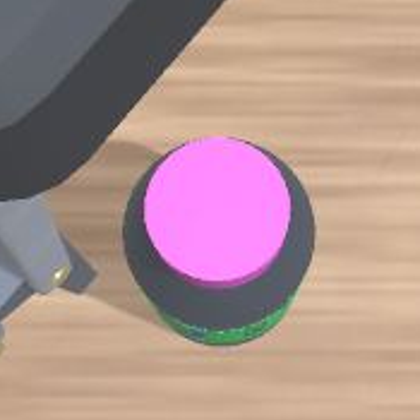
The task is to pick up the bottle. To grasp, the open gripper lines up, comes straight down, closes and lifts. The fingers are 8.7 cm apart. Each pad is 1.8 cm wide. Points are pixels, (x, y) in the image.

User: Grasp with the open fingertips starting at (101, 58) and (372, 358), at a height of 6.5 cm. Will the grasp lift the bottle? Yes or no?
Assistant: Yes
